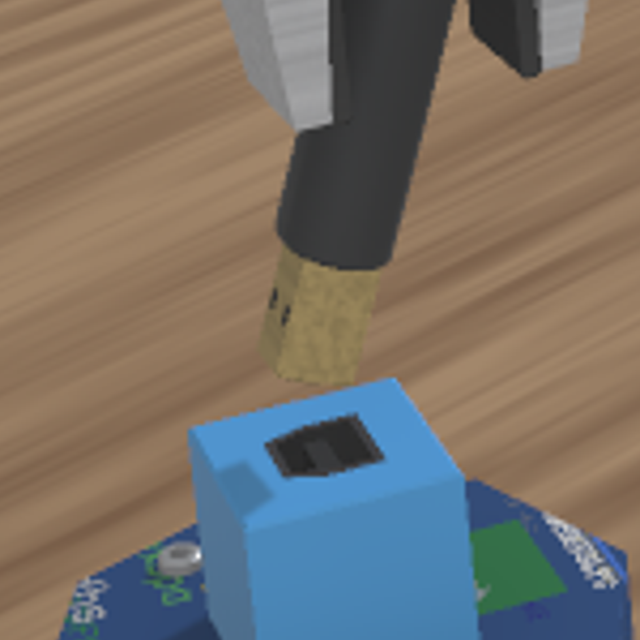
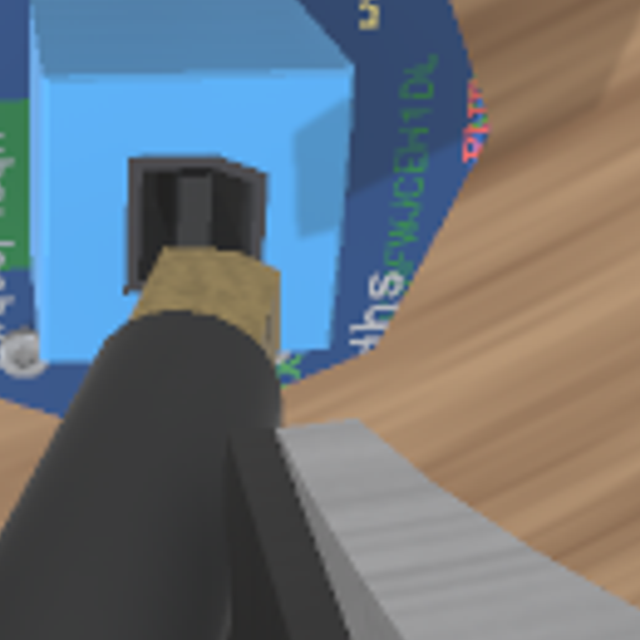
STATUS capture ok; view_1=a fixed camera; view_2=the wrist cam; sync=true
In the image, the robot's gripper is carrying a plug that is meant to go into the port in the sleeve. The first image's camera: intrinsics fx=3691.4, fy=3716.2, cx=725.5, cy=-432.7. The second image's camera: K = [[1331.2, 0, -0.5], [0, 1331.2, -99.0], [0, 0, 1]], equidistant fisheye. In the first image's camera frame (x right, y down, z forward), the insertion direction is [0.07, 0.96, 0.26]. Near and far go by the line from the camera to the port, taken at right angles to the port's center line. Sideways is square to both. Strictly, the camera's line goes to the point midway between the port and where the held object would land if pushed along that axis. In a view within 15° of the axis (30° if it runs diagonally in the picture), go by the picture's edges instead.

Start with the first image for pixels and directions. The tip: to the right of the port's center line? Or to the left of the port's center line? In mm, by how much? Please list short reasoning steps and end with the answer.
Tip at [302, 366], port at [322, 449]
Gap along the axis ≈ 7.5 mm
Pushed straight in, it lands at [310, 440]
Its miss has a component of 11.5 px to the left
Scale that way ≈ 10.81 px/mm
Offset = 11.5 / 10.81 = 1.1 mm
=> Left, 1.1 mm

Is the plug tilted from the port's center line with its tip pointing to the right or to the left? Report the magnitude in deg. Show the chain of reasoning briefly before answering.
Tip at [302, 366]
30 mm back along its center line: [377, 62]
If it were straight, that would be at [269, 66]
The difference has a component of 108.0 px to the right
At about 11.01 px/mm, that's 108.0 / 11.01 = 9.8 mm
Its back end leans asin(9.8 / 30) = 19° that way, so its tip points to the left
=> Left, 19°

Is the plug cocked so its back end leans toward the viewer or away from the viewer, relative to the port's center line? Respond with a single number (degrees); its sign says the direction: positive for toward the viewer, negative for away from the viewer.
-4

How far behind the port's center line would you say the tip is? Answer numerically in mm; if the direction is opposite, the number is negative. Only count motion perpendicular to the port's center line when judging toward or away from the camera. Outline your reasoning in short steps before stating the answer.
The first image: tip at [302, 366], port at [322, 449]
The second image: tip at [223, 305], port at [196, 224]
Let g be the gap along the axis, d the offset away from the first image's camera, and s the offset to the right in the first image
s ≈ -1.1 mm
In the first image it looks 7.6 mm out along the axis: 0.88 g + 0.47 d = 7.6
In the second image it looks -0.2 mm across the axis (right is positive): -0.56 d - 0.83 s = -0.2
Solving: g = 7.6 mm, d = 2.0 mm
=> 2.0
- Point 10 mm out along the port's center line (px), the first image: [311, 350]
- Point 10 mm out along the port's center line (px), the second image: [222, 293]
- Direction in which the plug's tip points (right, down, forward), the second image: [0.31, -0.17, 0.93]
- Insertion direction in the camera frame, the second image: [-0.02, -0.19, 0.98]
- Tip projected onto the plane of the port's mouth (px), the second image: [203, 253]

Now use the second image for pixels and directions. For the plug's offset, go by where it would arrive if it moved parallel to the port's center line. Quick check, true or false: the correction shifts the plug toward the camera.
True
